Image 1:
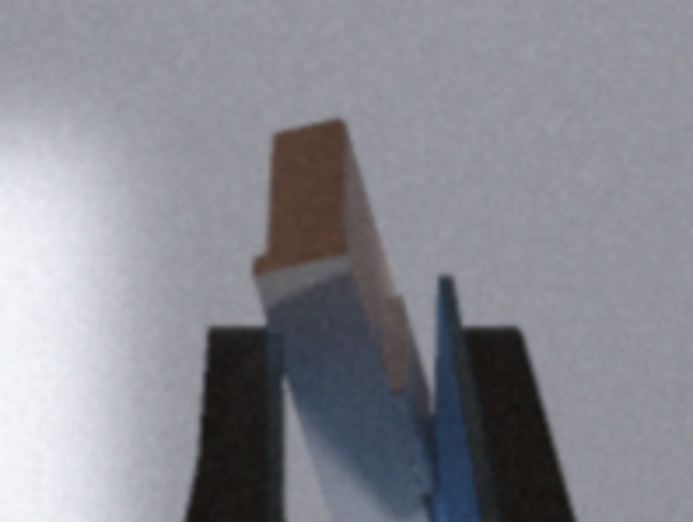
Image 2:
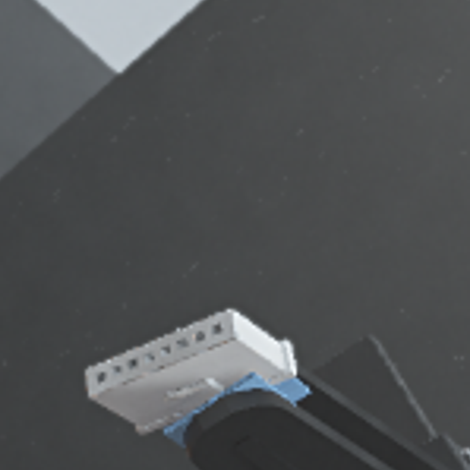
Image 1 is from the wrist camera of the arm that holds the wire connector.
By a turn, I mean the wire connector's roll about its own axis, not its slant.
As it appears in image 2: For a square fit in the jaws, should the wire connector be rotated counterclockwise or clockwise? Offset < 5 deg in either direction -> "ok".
counterclockwise
